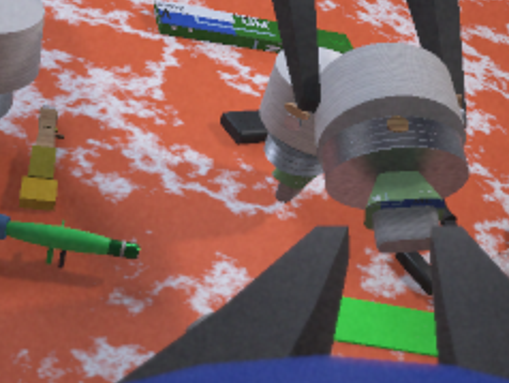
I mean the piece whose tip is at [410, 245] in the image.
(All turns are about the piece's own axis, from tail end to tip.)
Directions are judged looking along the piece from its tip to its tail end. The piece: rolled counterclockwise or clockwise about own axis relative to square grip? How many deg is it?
Counterclockwise, 19°
